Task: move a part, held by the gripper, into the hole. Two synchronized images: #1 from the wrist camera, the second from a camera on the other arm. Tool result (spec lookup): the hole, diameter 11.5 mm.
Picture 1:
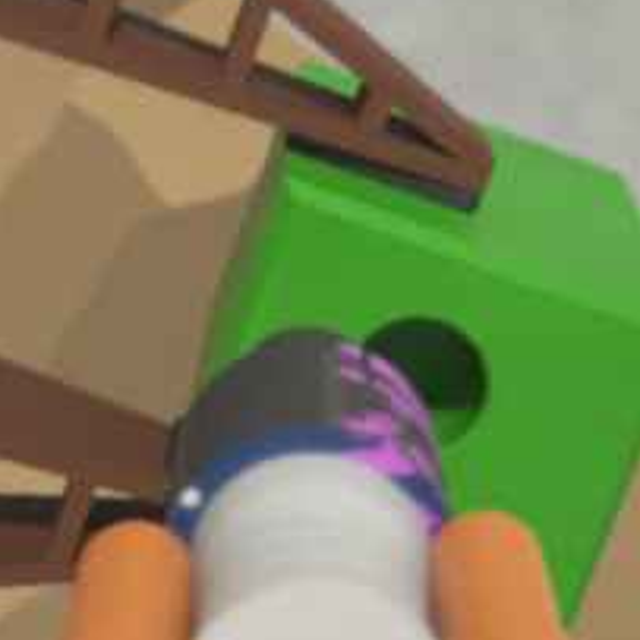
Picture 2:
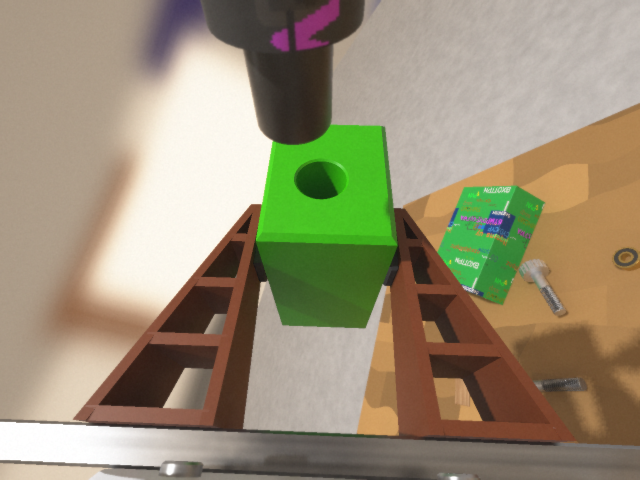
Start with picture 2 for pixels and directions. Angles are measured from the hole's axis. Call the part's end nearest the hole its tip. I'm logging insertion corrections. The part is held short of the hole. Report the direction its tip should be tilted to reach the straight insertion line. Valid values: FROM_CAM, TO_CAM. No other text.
FROM_CAM
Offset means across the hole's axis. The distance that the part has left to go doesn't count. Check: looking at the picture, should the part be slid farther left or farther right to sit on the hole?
Farther right
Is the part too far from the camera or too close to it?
Too close to the camera, by 10.2 mm.
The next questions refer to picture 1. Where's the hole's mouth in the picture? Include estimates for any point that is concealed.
(417, 388)
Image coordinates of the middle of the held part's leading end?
(305, 396)
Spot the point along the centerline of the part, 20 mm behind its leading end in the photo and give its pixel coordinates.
(308, 499)
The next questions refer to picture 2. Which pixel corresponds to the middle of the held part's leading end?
(294, 121)
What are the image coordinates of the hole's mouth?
(321, 178)
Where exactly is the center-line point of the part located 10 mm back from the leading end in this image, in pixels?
(288, 51)
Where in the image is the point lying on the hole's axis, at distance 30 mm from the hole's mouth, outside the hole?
(322, 36)
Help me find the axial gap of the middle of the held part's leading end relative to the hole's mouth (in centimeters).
2.31
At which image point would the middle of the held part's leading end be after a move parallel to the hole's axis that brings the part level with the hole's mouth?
(302, 215)
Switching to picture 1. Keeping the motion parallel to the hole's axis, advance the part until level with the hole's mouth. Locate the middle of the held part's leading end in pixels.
(312, 304)
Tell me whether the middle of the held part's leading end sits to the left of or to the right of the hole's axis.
Left
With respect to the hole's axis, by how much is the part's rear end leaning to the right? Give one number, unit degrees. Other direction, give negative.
2
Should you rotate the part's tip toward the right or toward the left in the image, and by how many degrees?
Toward the right, 2°
